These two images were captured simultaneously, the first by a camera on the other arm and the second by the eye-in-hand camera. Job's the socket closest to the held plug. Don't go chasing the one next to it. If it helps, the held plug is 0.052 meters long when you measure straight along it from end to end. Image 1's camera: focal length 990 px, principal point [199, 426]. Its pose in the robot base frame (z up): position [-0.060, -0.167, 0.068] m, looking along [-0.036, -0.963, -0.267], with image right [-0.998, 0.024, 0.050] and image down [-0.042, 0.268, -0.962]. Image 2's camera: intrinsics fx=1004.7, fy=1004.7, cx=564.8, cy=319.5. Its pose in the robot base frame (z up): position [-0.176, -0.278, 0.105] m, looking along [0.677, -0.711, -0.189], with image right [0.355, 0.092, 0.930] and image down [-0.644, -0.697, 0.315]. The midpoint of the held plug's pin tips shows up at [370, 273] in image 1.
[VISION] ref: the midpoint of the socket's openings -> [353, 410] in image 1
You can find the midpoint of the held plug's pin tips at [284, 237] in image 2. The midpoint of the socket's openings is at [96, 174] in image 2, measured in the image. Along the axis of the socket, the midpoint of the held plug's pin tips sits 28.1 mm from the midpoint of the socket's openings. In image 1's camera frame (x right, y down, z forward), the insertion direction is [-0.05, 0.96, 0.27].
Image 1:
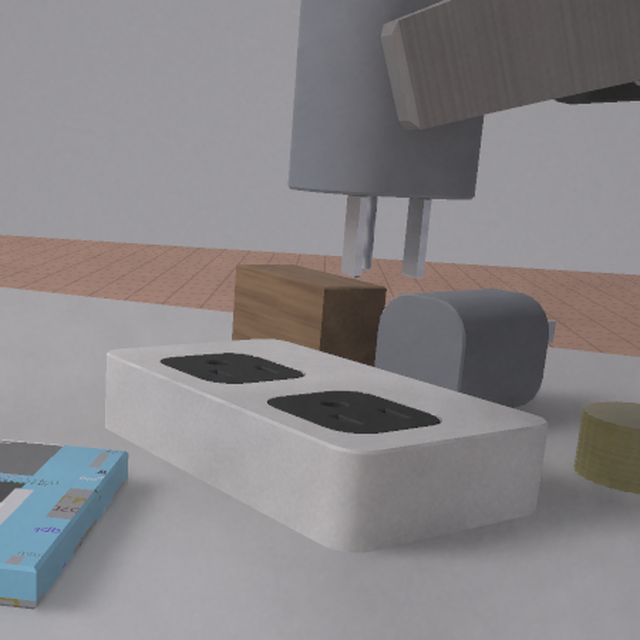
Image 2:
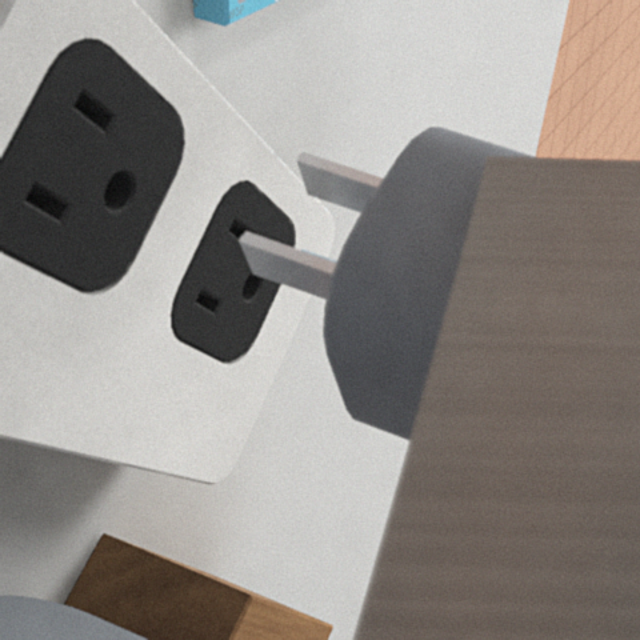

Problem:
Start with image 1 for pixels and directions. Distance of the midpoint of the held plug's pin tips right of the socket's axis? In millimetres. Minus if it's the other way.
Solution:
1
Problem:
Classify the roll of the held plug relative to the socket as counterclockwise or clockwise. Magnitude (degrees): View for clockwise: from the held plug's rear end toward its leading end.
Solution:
clockwise, 18.7°
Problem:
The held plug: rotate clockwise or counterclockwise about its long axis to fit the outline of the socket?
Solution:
counterclockwise
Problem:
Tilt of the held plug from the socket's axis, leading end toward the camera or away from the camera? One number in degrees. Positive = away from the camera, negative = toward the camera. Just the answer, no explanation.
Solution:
-0.5
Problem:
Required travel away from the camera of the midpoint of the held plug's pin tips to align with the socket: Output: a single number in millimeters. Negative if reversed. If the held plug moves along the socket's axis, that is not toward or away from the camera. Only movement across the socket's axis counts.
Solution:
1
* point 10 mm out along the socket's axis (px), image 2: [162, 197]
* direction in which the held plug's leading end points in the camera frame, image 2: [-0.93, -0.32, 0.18]
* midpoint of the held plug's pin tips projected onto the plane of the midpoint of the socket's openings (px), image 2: [90, 171]
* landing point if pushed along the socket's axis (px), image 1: [357, 411]
